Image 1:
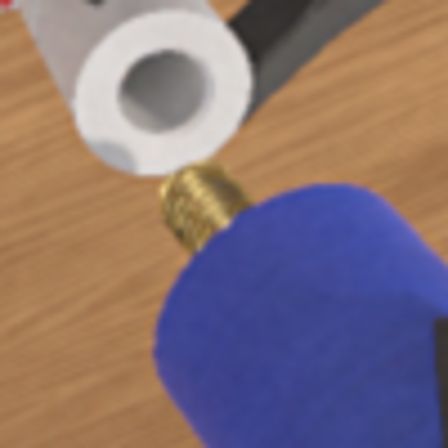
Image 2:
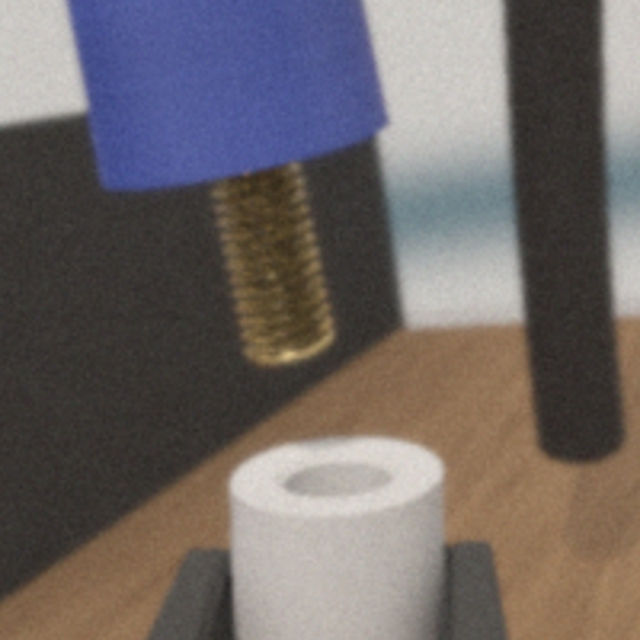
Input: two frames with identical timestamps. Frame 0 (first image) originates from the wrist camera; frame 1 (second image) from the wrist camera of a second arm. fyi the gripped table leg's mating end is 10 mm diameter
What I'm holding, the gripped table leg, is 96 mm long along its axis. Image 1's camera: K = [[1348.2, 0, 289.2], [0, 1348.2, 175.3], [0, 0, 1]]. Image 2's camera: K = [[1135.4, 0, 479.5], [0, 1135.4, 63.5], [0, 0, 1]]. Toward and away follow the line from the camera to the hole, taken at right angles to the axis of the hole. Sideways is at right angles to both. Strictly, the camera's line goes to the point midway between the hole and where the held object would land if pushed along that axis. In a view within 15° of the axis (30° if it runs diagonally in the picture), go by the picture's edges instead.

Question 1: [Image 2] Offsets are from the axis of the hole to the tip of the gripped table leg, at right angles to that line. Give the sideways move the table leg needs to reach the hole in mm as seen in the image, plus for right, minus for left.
+4.7 mm
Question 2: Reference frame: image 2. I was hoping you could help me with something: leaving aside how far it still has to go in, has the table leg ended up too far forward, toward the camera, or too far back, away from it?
back
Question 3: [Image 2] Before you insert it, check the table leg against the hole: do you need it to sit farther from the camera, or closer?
Closer
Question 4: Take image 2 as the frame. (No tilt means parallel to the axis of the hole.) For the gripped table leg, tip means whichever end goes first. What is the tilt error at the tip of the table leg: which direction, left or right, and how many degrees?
Right, 10.2°
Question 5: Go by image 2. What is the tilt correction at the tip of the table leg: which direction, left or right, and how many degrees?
Left, 10.2°
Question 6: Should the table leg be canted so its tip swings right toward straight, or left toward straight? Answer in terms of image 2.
Left
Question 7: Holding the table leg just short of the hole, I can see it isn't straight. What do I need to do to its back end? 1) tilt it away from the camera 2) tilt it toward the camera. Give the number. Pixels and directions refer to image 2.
1
